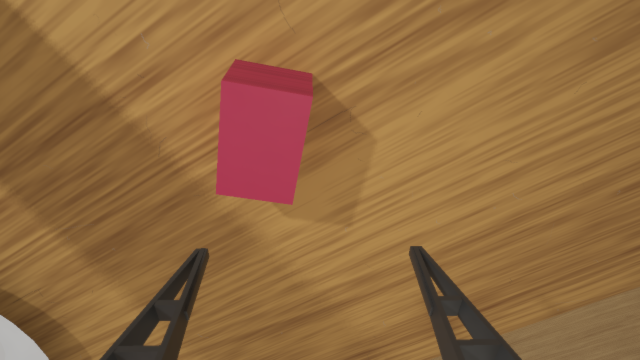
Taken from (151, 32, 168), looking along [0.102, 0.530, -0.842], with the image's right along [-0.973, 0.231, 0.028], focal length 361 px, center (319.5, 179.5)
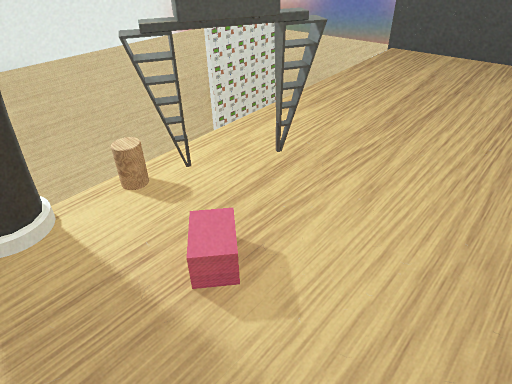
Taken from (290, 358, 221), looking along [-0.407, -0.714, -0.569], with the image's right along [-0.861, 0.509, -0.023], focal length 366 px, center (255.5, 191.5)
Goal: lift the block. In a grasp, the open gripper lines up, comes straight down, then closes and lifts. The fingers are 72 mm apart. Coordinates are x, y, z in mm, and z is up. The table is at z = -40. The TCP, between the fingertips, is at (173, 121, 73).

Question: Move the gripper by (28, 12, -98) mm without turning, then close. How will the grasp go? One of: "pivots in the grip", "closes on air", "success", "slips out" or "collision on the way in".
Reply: success

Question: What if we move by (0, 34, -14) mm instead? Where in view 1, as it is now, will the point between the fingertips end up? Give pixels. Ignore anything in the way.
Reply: (328, 283)

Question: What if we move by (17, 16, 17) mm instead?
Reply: (274, 327)
